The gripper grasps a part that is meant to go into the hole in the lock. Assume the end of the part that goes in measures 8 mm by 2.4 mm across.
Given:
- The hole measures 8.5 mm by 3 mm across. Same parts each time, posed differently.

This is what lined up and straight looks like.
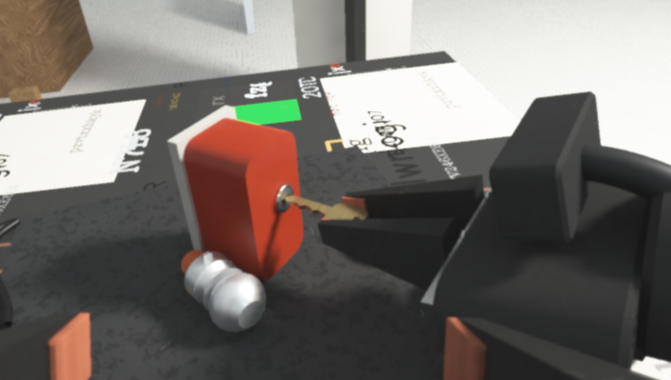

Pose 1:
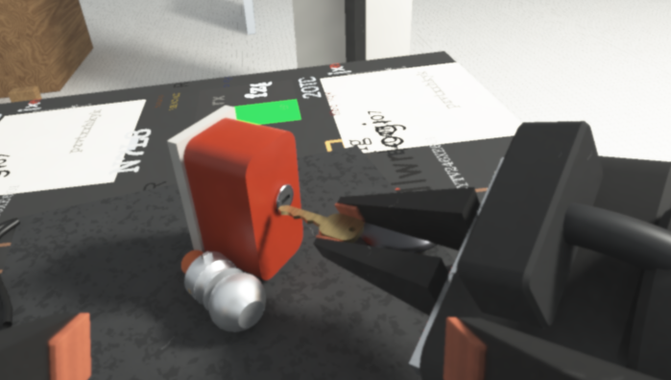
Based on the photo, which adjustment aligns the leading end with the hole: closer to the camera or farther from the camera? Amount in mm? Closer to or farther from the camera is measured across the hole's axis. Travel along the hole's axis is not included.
farther, 8.0 mm
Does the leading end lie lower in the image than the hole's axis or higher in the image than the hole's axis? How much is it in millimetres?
lower, 6.7 mm
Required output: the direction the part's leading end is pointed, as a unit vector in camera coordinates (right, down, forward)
[-0.82, -0.25, 0.52]

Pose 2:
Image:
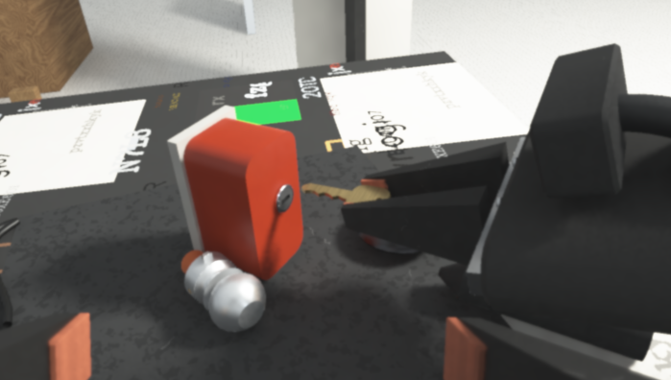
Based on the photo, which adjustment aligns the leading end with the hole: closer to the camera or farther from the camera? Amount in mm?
farther, 2.3 mm
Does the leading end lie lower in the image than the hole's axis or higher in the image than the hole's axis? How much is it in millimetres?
higher, 9.1 mm
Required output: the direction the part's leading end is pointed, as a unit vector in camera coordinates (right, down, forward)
[-0.84, -0.18, 0.51]

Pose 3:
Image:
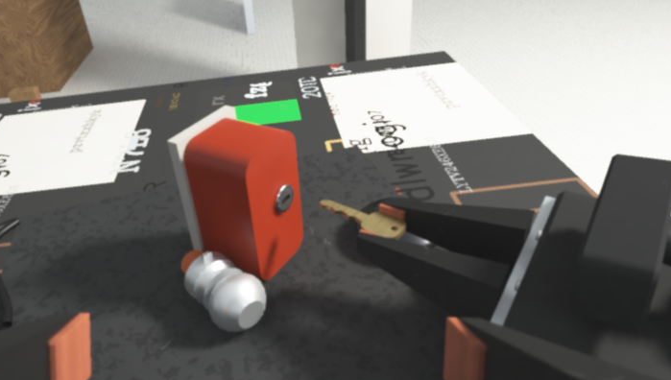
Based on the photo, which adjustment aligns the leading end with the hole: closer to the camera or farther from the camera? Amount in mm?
closer, 4.8 mm
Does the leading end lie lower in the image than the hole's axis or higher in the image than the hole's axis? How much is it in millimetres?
higher, 4.0 mm
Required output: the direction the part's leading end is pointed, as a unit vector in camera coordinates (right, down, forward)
[-0.78, -0.31, 0.54]

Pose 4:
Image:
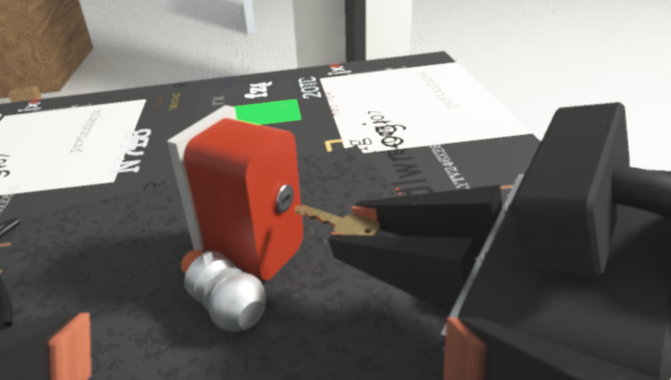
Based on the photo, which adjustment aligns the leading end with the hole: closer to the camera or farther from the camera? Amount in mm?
farther, 4.4 mm
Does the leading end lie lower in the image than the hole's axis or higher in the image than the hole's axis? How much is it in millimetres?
lower, 3.6 mm
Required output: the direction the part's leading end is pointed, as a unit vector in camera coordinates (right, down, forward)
[-0.78, -0.26, 0.57]

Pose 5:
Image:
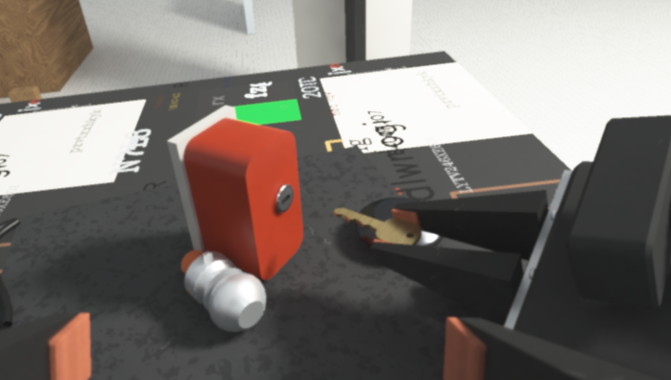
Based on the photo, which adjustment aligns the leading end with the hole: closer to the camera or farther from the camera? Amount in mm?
closer, 8.5 mm
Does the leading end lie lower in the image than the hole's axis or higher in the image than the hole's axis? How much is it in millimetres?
higher, 1.7 mm
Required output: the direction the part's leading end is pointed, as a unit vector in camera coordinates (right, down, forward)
[-0.77, -0.29, 0.57]

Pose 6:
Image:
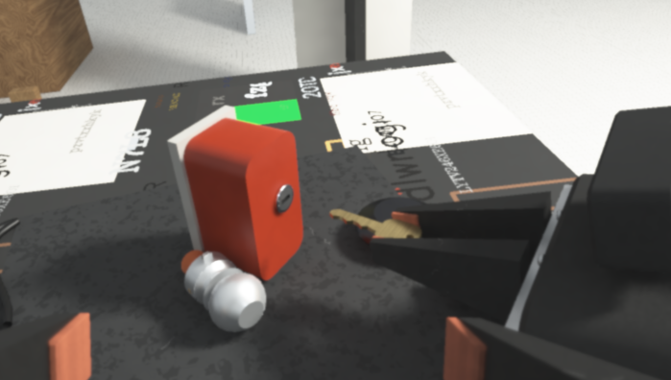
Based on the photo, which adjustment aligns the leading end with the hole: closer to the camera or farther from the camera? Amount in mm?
farther, 0.1 mm
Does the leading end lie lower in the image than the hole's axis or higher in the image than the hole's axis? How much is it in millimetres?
higher, 0.2 mm
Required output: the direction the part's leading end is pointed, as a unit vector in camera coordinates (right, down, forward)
[-0.81, -0.28, 0.52]

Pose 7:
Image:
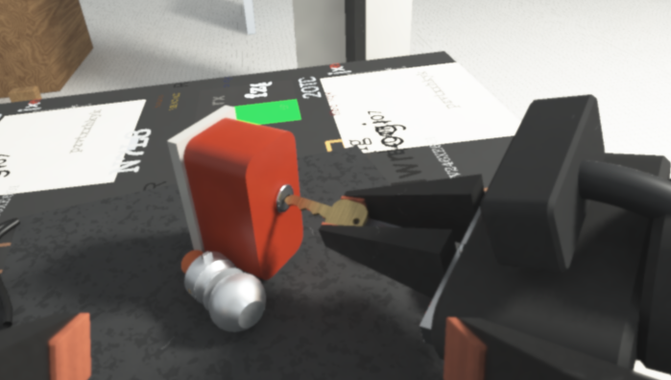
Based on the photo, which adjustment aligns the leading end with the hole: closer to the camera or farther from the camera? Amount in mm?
farther, 1.9 mm
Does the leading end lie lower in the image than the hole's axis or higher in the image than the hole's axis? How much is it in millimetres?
lower, 0.3 mm
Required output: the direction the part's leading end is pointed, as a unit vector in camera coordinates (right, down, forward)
[-0.80, -0.26, 0.54]
